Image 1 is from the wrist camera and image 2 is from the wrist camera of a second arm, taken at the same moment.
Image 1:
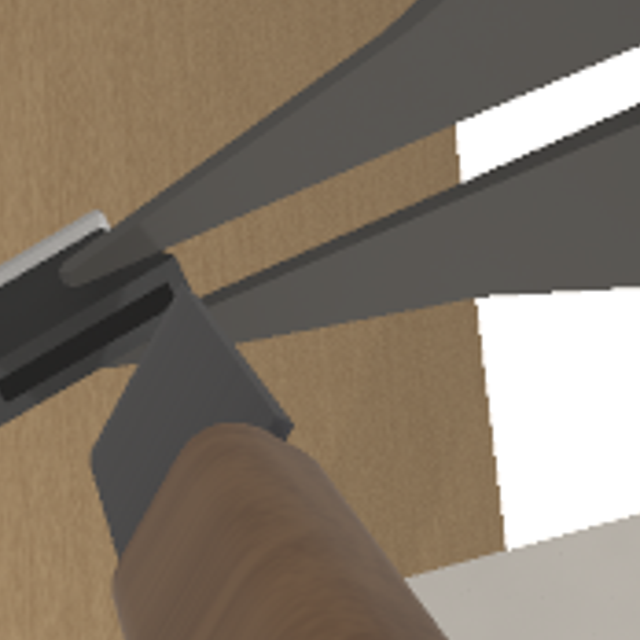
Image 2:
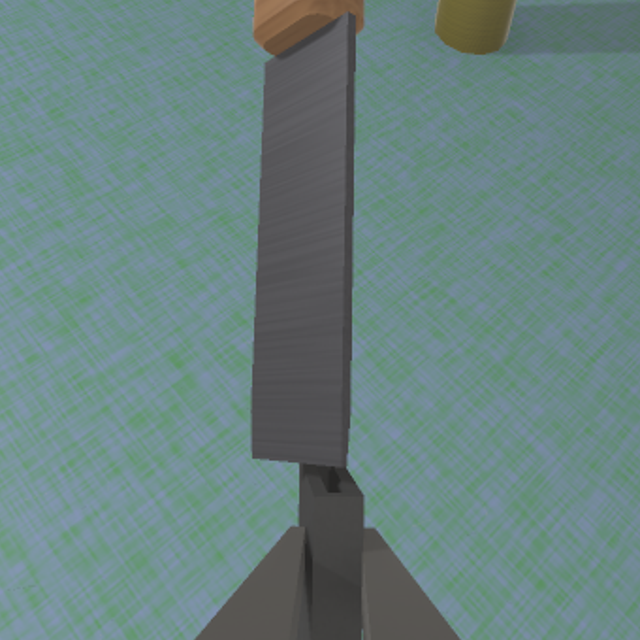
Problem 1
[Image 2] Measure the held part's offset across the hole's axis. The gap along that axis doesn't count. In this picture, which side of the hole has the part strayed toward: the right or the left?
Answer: It has strayed toward the left.
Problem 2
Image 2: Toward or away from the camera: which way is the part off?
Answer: Toward the camera
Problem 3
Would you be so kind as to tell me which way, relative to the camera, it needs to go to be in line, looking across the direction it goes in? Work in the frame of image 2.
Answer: Away from the camera
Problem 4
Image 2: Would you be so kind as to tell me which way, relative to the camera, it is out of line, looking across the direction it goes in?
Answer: Toward the camera
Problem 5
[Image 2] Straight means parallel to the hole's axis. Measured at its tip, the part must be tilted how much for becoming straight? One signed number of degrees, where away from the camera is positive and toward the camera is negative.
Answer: +8°
